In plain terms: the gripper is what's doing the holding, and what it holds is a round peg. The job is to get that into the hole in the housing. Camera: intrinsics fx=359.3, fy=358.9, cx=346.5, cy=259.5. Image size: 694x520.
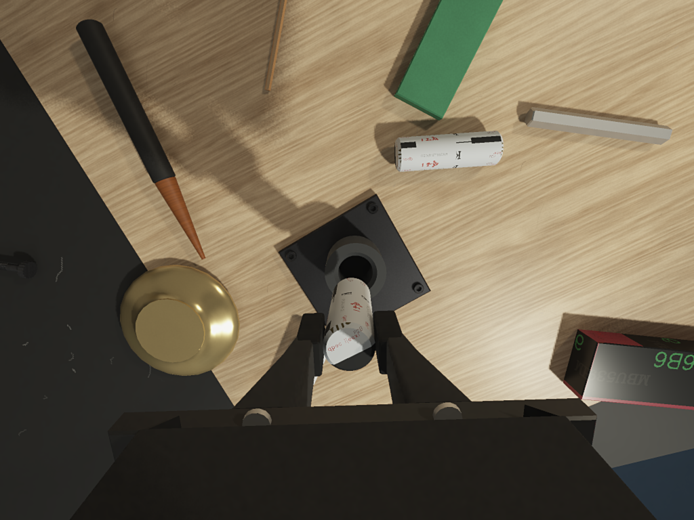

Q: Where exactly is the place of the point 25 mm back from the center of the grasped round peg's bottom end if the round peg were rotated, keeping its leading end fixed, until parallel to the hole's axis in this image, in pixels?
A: [352, 316]
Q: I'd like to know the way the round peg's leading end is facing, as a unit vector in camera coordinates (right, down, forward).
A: [0.03, -0.23, 0.97]
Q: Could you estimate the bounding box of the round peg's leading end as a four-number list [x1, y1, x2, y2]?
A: [335, 280, 367, 309]
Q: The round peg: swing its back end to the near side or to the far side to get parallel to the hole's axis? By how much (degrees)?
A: 0 degrees
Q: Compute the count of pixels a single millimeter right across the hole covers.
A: 2.0
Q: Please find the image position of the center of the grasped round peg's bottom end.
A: [351, 294]
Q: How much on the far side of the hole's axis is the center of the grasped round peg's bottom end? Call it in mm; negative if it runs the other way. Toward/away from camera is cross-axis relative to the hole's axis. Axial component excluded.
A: 5
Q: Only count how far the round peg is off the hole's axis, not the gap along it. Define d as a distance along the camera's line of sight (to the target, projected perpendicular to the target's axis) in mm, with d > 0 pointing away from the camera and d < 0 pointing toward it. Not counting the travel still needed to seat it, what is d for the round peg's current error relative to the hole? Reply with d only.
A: 5
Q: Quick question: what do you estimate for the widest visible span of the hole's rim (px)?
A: 35 px
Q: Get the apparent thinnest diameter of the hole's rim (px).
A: 34 px
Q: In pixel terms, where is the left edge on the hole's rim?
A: [338, 274]
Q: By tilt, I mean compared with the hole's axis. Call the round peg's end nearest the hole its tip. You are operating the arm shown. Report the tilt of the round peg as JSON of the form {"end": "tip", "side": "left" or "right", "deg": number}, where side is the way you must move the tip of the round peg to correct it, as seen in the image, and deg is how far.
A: {"end": "tip", "side": "left", "deg": 2}
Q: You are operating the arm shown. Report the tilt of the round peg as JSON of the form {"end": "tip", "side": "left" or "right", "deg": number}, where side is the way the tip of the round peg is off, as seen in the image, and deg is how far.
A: {"end": "tip", "side": "right", "deg": 2}
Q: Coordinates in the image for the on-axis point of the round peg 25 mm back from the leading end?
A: [350, 316]
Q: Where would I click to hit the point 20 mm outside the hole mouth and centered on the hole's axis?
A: [356, 285]
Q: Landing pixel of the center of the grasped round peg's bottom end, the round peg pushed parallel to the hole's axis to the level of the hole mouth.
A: [350, 283]
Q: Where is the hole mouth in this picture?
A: [355, 273]
